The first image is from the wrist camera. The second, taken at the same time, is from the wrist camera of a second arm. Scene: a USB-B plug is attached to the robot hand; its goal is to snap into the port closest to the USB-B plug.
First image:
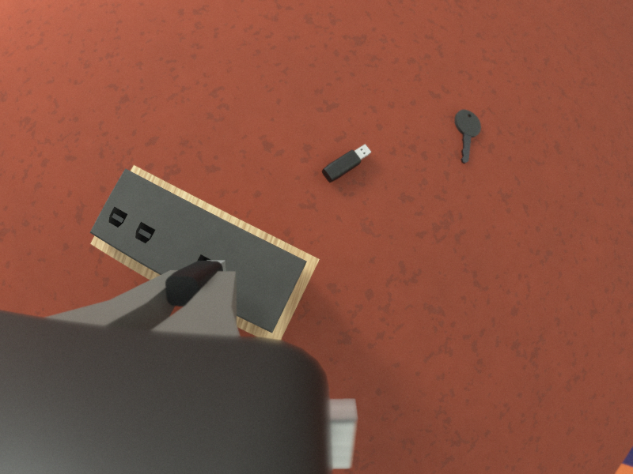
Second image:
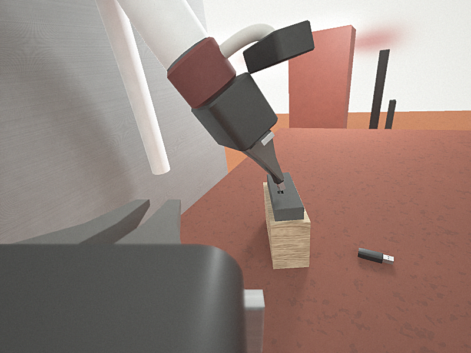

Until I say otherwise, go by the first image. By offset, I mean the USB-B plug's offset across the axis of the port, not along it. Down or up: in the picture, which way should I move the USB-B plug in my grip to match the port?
up
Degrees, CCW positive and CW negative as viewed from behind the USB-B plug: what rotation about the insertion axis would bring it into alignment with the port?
-26.6°
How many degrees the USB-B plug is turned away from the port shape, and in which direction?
26.6° counterclockwise
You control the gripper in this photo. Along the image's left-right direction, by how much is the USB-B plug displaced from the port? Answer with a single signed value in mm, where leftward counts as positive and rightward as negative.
-6.6 mm
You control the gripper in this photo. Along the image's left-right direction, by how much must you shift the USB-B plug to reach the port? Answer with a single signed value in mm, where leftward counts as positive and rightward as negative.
+6.6 mm
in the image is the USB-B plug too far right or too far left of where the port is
too far right
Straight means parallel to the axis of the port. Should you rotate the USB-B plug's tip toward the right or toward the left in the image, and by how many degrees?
Toward the left, 8.2°
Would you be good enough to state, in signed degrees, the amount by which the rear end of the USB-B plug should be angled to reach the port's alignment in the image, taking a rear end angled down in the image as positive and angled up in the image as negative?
-15.0°
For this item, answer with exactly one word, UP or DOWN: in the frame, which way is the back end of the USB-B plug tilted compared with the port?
DOWN
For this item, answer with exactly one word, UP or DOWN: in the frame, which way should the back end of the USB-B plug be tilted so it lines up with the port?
UP
